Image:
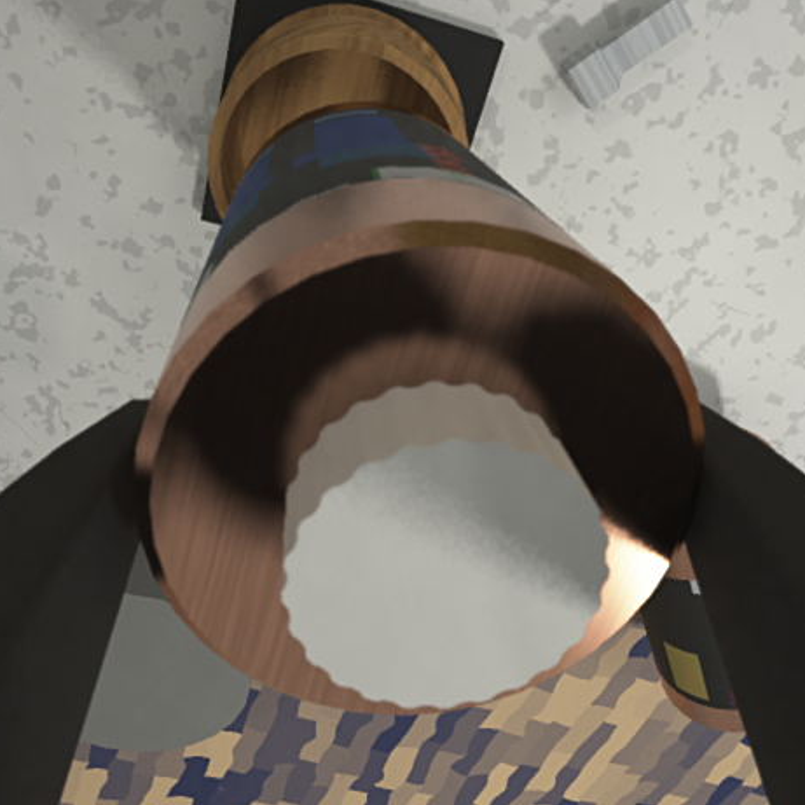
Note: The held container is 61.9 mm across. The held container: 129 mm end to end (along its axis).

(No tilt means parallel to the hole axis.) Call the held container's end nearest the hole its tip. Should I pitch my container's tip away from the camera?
No.
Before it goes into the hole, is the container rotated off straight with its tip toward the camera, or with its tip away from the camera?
It's rotated with its tip away from the camera.
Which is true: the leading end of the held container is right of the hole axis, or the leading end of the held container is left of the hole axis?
right
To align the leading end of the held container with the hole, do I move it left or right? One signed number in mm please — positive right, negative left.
-7
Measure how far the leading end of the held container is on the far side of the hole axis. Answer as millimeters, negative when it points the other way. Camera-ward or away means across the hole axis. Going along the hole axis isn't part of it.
+5
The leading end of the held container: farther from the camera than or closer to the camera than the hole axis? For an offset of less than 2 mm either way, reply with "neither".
farther
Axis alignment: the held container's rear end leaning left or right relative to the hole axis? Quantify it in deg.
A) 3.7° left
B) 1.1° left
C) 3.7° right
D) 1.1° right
C
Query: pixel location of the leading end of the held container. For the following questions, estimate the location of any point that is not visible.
(363, 239)
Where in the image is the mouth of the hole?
(340, 176)
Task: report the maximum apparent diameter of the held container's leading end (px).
244 px
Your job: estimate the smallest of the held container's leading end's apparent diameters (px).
241 px
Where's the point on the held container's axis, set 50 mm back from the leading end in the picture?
(380, 307)
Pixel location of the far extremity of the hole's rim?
(333, 284)
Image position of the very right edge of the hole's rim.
(456, 187)
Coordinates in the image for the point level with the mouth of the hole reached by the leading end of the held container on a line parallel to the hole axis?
(364, 195)
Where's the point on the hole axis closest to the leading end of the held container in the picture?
(335, 217)
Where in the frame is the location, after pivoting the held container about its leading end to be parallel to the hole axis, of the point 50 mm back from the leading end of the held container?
(360, 337)
